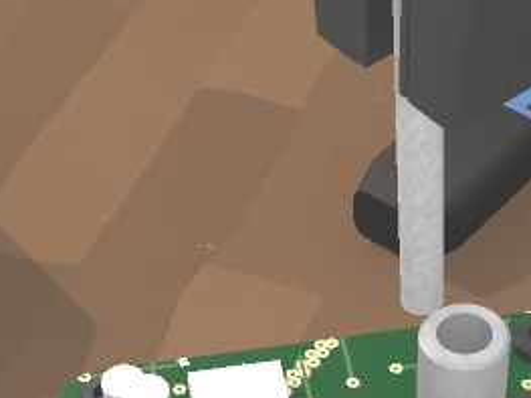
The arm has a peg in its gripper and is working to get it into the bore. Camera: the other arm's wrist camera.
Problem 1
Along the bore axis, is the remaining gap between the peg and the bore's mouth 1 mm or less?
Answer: Yes

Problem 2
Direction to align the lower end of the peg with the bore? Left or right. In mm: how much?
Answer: 4.3 mm right

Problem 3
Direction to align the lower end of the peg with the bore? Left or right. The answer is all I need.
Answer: Right
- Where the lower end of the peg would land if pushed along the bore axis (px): (422, 301)
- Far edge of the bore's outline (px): (465, 313)
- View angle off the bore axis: 45°
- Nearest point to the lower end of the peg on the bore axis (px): (464, 331)

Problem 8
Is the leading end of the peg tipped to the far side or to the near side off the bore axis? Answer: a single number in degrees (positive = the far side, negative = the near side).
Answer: +1
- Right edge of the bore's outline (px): (492, 334)
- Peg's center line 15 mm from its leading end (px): (420, 181)
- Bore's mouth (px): (464, 333)
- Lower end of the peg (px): (422, 300)

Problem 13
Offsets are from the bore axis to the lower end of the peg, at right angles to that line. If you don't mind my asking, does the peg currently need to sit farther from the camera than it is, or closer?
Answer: closer

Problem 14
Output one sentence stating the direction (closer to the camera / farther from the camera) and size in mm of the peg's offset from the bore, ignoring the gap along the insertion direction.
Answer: The peg is 4.2 mm farther from the camera.
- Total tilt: 2°
